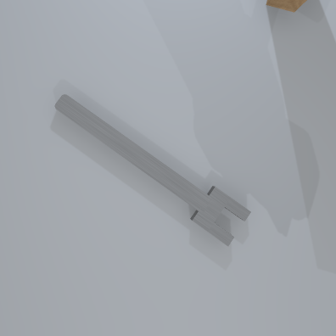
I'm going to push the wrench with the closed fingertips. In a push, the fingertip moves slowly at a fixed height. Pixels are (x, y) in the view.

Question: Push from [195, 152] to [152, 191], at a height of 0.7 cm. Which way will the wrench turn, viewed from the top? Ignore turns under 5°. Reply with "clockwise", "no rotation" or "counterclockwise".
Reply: clockwise
